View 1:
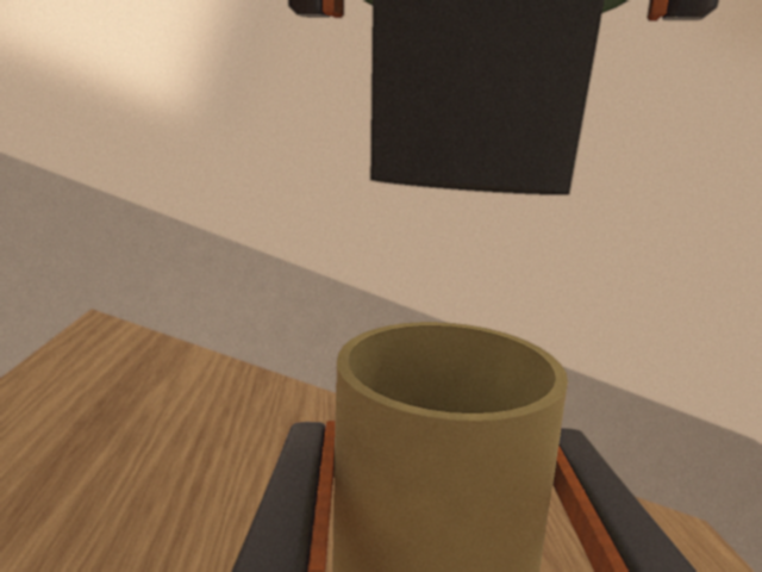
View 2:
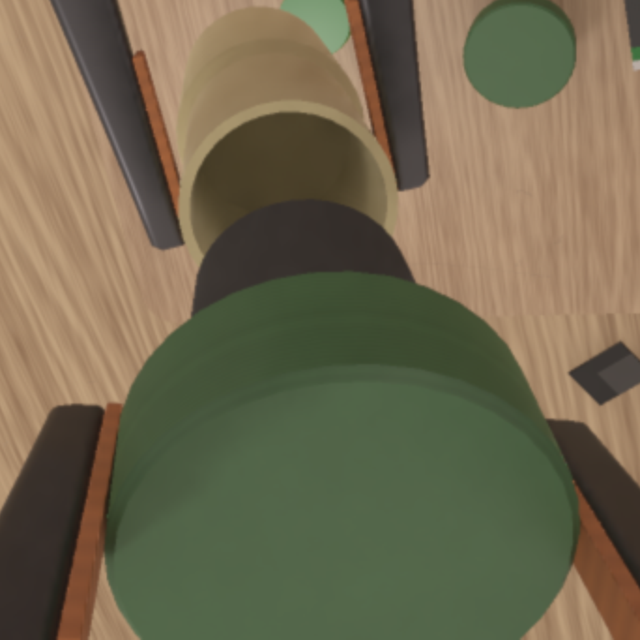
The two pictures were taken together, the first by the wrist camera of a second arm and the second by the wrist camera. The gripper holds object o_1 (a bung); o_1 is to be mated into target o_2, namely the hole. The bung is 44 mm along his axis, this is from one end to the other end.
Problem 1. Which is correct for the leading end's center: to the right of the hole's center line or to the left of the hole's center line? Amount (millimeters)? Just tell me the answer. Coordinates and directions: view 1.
right, 0.4 mm

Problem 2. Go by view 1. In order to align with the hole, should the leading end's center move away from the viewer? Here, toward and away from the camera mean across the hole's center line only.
no

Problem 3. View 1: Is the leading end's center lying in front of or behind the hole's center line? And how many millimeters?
behind, 3.1 mm

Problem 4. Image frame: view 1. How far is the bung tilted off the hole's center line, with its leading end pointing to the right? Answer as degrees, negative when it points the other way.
-1

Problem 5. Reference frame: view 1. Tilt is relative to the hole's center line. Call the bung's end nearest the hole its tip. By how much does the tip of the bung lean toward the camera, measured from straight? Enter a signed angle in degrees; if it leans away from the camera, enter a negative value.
10°

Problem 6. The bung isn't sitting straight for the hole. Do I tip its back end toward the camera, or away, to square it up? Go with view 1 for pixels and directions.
Toward

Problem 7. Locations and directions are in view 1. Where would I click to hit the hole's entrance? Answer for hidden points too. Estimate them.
(450, 362)

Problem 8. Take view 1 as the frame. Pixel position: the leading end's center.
(467, 187)

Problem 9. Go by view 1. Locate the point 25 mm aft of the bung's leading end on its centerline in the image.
(484, 7)

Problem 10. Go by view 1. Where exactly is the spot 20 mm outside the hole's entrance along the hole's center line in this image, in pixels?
(460, 235)

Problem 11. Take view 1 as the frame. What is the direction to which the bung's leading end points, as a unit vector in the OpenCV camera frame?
[-0.08, 0.99, 0.14]

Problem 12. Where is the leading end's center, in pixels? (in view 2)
(302, 294)

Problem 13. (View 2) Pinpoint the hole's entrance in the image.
(288, 208)

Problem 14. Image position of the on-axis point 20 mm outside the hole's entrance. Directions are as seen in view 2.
(299, 254)

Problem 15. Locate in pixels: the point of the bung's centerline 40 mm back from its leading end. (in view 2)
(338, 528)

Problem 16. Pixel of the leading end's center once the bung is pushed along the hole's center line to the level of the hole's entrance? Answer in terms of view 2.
(287, 227)

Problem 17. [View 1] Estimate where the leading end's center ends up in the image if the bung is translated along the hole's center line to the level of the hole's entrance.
(453, 354)
